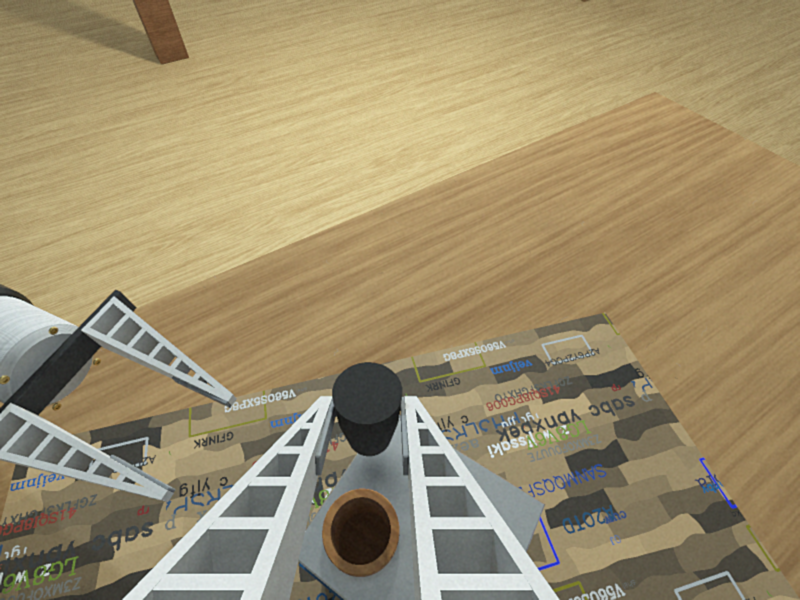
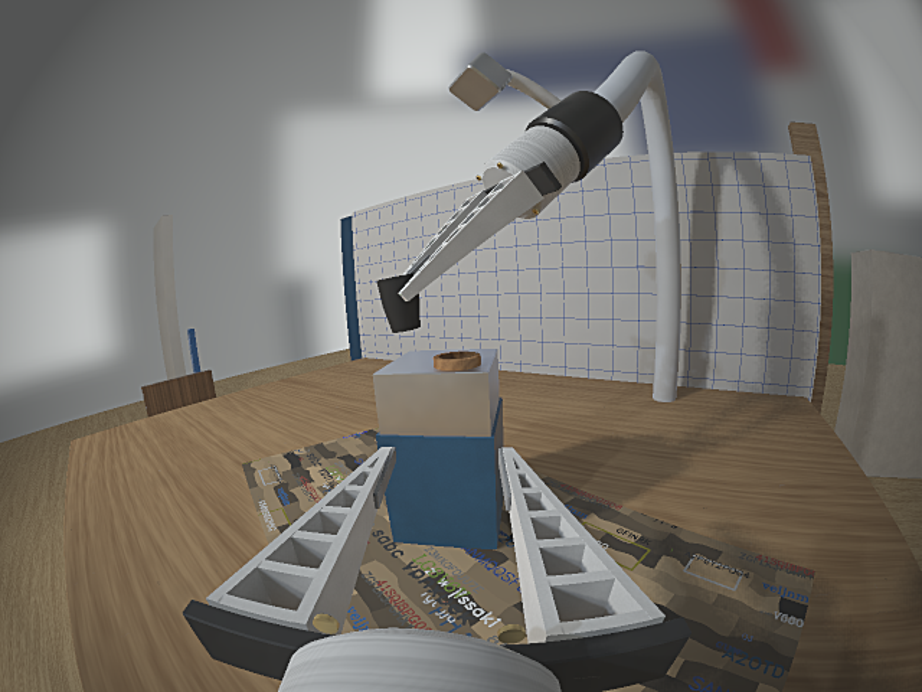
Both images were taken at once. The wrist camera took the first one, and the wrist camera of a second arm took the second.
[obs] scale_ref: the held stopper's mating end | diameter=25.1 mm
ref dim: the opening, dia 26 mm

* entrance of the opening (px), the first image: (360, 529)
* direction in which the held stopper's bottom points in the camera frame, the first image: [-0.01, 0.69, 0.72]
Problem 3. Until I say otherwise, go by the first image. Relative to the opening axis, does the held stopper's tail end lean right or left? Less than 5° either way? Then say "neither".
neither
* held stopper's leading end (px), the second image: (406, 329)
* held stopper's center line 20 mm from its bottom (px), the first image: (368, 412)
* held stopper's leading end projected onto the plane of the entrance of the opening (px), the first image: (371, 450)
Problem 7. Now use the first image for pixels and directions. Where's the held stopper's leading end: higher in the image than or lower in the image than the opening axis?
higher
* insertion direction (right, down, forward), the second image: [0.05, 0.98, 0.20]
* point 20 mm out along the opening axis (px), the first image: (357, 521)
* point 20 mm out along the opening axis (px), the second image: (455, 327)
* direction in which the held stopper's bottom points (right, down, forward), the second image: [0.17, 0.96, 0.24]
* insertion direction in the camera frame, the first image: [0.00, 0.60, 0.80]
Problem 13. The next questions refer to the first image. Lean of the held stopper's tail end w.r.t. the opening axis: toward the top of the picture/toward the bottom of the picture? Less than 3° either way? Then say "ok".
up
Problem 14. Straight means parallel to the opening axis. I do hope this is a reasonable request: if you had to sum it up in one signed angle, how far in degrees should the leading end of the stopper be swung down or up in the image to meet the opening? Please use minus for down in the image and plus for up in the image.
+7.0°
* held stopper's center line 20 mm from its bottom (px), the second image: (400, 300)
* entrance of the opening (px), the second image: (456, 355)
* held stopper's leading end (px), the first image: (369, 434)
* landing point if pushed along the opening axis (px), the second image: (408, 361)
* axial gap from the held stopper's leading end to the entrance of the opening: 21.5 mm
